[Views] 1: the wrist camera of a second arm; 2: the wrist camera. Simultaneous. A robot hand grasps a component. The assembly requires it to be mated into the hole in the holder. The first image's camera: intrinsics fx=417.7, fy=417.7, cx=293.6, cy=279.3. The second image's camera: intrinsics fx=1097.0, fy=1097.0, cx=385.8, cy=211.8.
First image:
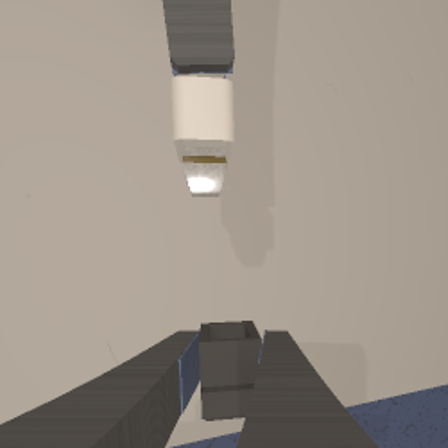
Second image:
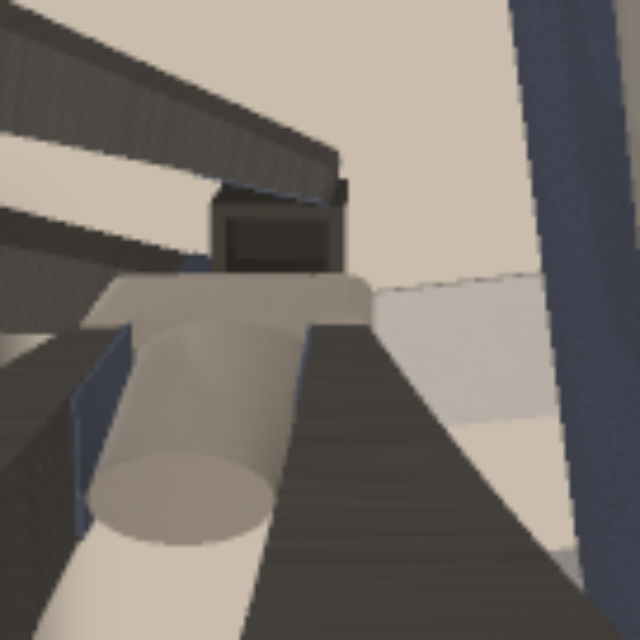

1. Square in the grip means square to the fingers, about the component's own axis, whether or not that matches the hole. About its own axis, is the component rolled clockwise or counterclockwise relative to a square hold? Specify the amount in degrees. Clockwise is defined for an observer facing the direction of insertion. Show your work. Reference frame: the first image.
Across its tip, its midline runs from [191, 194] to [219, 195]
Square in the fingers, that would run from [191, 194] to [219, 195]
So it's rolled about 0°
Answer: 0°
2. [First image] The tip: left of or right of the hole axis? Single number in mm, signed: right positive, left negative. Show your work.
Tip at [205, 195], hole at [228, 330]
Gap along the axis ≈ 41.8 mm
Pushed straight in, it lands at [210, 331]
Its miss has a component of 18.0 px left
Scale that way ≈ 3.25 px/mm
Offset = 18.0 / 3.25 = 5.5 mm
Answer: -5.5
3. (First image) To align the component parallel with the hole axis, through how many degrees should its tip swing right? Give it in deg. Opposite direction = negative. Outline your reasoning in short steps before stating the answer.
Tip at [205, 195]
30 mm back along its center line: [201, 90]
If it were straight, that would be at [201, 90]
The difference has a component of 0.0 px right
At about 3.51 px/mm, that's 0.0 / 3.51 = 0.0 mm
Its tail end leans asin(0.0 / 30) = 0° that way
Answer: 0
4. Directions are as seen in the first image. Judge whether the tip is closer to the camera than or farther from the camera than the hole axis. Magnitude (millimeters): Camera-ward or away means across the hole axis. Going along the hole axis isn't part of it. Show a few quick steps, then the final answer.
The first image: tip at [205, 195], hole at [228, 330]
The second image: tip at [250, 296], hole at [276, 249]
Let g be the gap along the axis, d the offset away from the first image's camera, and s the offset to the right in the first image
s ≈ -5.5 mm
In the first image it looks 40.7 mm out along the axis: 0.97 g + 0.23 d = 40.7
In the second image it looks -1.6 mm across the axis (right is positive): 0.96 d + 0.28 s = -1.6
Solving: g = 42.0 mm, d = -0.1 mm
Answer: closer, 0.1 mm
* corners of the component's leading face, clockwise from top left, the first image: [191, 192], [220, 193], [218, 197], [192, 196]
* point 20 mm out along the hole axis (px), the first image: [226, 266]
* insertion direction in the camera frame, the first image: [0.01, 0.99, 0.11]
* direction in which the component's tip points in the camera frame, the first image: [0.01, 0.99, 0.11]
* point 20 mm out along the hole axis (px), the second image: [265, 283]
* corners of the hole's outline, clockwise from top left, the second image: [224, 219], [328, 220], [328, 279], [226, 277]
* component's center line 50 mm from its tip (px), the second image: [197, 451]
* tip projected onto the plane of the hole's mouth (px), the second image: [276, 221]
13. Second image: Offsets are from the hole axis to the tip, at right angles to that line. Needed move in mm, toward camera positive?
-5.3 mm
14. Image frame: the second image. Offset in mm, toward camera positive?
5.3 mm
